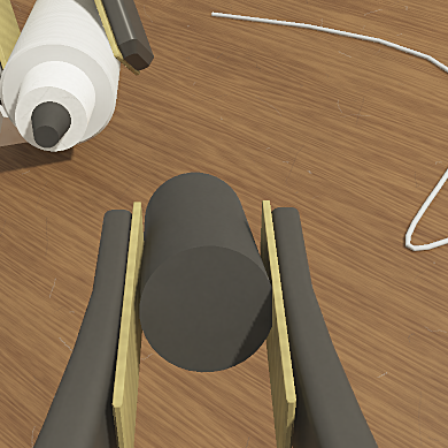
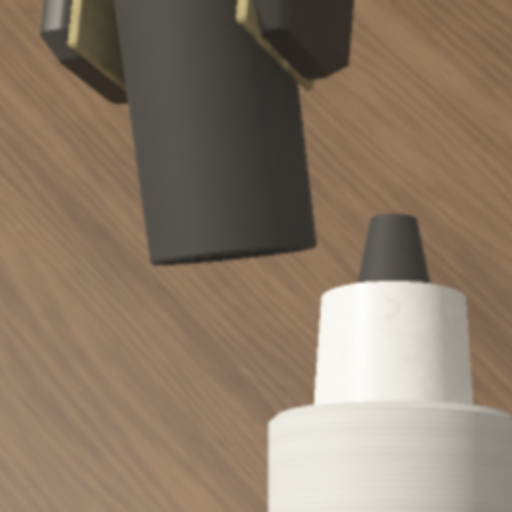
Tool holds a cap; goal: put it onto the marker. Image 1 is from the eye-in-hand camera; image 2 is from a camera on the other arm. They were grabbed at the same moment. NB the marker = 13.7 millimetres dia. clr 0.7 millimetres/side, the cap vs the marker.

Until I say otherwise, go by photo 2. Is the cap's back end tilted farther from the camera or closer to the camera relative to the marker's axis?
Closer
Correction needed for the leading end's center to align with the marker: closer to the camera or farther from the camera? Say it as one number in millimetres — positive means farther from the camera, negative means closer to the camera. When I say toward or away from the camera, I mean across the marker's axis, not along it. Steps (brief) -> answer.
Photo 2: leading end at (234, 256), marker at (393, 220)
Photo 1: leading end at (194, 220), marker at (46, 137)
Let g be the gap along the axis, d the offset away from photo 2's camera, and s the offset to the right in photo 2
s ≈ -15.0 mm
In photo 2 it looks -3.7 mm out along the axis: 0.96 g - 0.29 d - 0.02 s = -3.7
In photo 1 it looks 6.8 mm out along the axis: 0.46 g + 0.61 d + 0.65 s = 6.8
Solving: g = 3.3 mm, d = 24.7 mm
=> -24.7
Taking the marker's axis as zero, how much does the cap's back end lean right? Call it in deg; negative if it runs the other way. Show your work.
Leading end at (234, 256)
20 mm back along its center line: (209, 56)
If it were straight, that would be at (235, 69)
The difference has a component of 24.0 px left
At about 9.75 px/mm, that's 24.0 / 9.75 = 2.5 mm
Its back end leans asin(2.5 / 20) = 7° that way, so its leading end points right
=> -7
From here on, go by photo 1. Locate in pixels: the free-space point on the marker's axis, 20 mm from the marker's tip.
(28, 197)
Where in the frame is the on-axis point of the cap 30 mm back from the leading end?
(203, 284)
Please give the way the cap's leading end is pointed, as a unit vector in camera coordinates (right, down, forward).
[-0.10, -0.26, 0.96]
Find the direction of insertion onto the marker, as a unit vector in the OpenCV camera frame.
[-0.09, -0.50, 0.86]
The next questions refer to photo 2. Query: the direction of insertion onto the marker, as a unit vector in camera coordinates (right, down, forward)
[0.00, 1.00, -0.06]
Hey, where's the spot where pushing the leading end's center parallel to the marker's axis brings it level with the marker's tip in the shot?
(234, 286)
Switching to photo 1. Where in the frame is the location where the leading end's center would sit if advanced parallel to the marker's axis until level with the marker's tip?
(193, 210)
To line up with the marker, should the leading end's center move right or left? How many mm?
Left, 26.2 mm
